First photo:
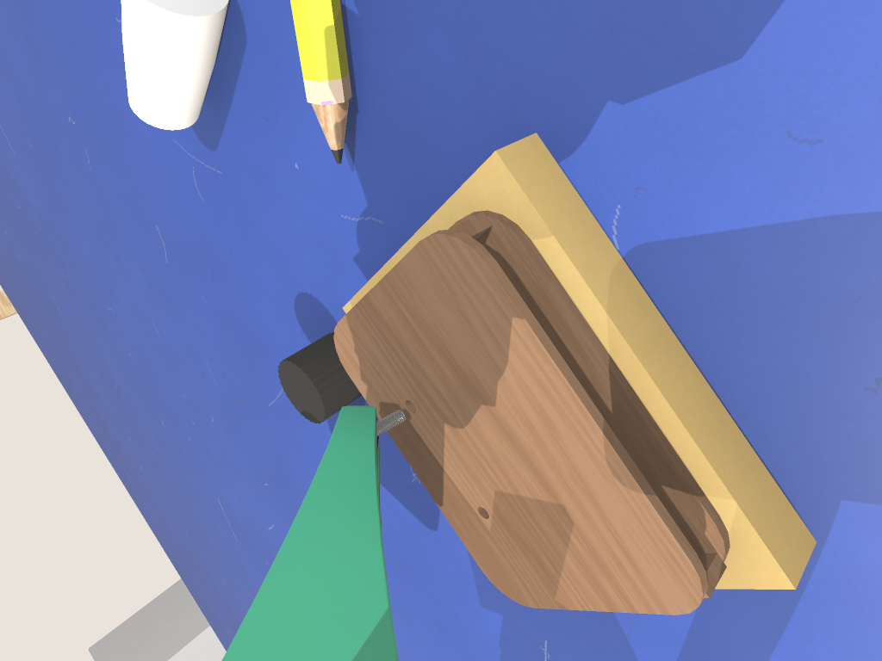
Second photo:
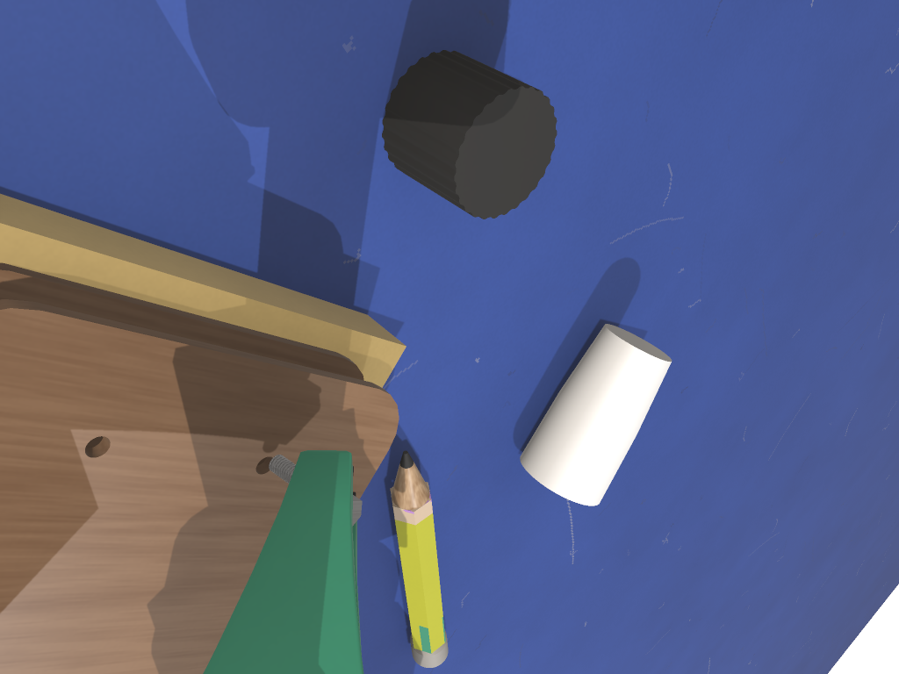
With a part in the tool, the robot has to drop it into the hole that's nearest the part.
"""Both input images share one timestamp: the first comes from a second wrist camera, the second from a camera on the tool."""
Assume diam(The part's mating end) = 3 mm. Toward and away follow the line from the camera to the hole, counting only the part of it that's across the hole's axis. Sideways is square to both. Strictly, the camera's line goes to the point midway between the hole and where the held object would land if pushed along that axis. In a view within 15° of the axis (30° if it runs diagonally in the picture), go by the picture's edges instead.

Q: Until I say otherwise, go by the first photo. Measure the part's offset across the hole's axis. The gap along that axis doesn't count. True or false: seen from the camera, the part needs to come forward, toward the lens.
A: True
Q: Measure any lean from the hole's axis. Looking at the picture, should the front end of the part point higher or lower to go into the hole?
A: higher
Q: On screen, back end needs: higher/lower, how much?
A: Lower, 7°
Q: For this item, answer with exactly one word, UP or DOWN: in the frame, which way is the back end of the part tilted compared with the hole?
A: UP
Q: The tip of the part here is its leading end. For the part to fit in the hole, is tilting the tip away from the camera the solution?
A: Yes
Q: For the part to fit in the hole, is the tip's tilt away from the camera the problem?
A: No
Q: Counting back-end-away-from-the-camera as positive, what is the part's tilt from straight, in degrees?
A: 6 degrees
